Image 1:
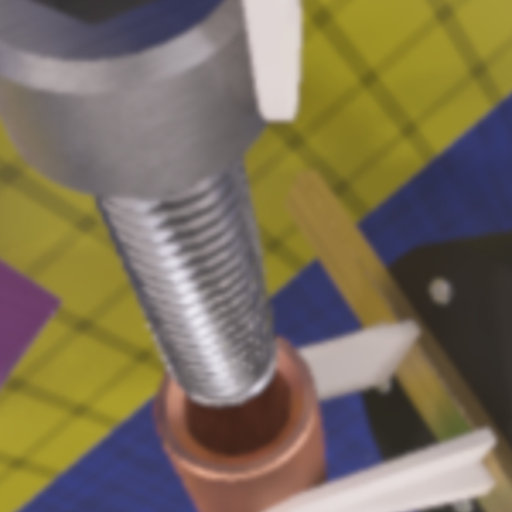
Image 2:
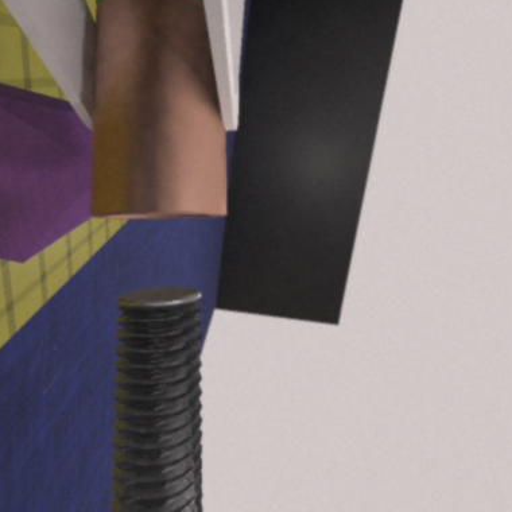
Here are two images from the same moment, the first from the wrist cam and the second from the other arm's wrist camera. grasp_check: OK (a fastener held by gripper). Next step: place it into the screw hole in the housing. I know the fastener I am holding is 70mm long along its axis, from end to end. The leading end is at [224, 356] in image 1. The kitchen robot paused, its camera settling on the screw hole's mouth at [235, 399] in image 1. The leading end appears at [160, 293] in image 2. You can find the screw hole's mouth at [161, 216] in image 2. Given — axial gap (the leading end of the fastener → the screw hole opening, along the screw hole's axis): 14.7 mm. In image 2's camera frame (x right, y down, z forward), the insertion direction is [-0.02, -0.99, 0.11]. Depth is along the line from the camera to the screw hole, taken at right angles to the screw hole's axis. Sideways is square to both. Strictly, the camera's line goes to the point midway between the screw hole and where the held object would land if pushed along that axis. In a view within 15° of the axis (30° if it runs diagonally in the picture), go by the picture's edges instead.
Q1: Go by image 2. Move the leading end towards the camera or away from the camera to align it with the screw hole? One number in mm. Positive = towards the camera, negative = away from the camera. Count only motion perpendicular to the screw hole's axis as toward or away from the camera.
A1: 0
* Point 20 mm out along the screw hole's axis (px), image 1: [217, 340]
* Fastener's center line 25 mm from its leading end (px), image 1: [195, 263]
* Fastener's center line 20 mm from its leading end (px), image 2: [159, 403]
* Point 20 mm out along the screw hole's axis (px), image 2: [160, 321]
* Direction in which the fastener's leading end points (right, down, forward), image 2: [-0.02, -0.99, 0.11]
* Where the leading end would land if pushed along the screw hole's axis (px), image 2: [160, 216]
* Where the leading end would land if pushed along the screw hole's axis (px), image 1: [237, 398]

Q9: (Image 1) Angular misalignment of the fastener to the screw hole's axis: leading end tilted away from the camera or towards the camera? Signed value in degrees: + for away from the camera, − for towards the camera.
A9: 0

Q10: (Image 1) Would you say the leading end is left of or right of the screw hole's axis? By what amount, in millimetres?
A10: 0 mm
